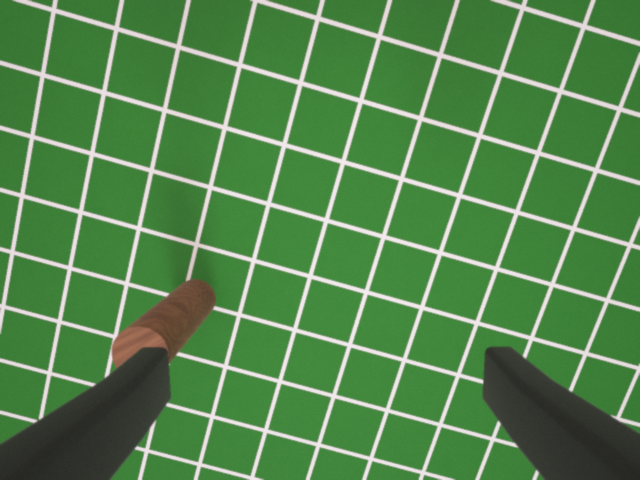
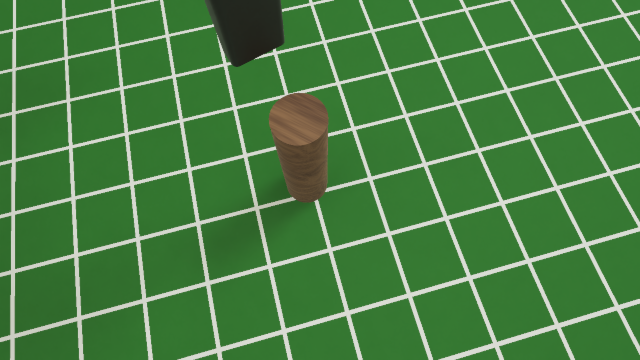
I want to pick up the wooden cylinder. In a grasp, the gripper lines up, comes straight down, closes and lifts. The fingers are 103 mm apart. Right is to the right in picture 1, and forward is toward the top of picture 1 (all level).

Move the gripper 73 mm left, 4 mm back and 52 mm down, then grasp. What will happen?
It's held firmly, and lifts cleanly.

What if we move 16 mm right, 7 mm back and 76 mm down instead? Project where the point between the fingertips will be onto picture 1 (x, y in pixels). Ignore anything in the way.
(357, 317)

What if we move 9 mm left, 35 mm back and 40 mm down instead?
(305, 407)

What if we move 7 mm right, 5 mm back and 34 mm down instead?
(342, 348)

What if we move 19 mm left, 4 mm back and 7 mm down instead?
(271, 375)

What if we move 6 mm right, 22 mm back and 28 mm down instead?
(339, 393)

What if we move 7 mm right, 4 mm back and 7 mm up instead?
(346, 397)

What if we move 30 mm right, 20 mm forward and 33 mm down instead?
(402, 289)
